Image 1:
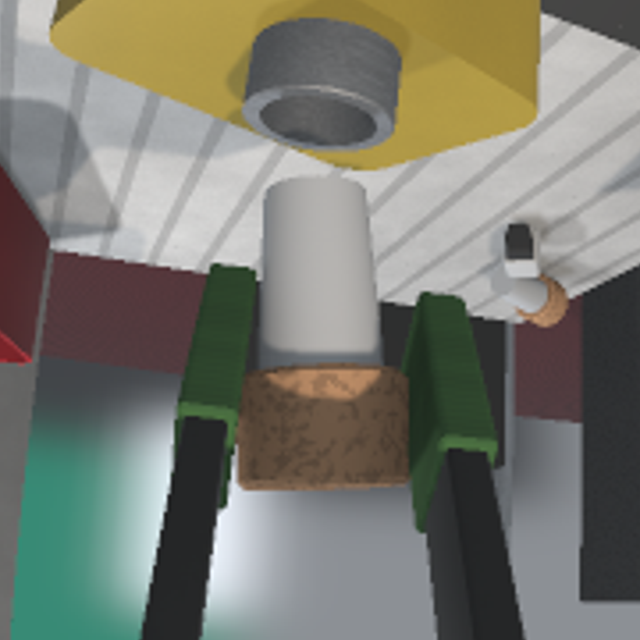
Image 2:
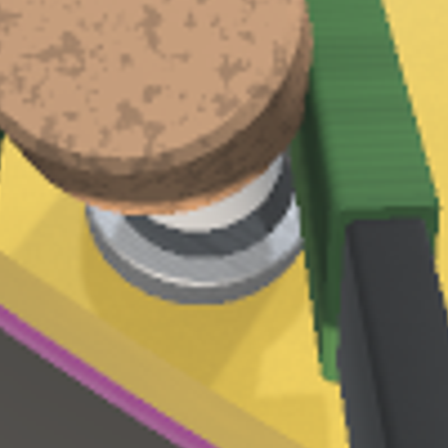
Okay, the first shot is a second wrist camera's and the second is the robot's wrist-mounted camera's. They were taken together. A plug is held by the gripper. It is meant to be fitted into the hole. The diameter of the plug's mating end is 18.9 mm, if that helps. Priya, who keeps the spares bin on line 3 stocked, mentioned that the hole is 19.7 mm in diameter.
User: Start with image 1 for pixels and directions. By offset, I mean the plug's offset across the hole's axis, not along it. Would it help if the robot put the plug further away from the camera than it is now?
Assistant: Yes
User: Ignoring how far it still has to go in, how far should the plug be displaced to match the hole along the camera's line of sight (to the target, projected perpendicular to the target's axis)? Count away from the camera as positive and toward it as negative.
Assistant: +1.4 mm
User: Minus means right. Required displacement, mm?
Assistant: 1.0 mm
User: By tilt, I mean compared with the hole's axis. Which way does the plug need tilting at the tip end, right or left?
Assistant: Right
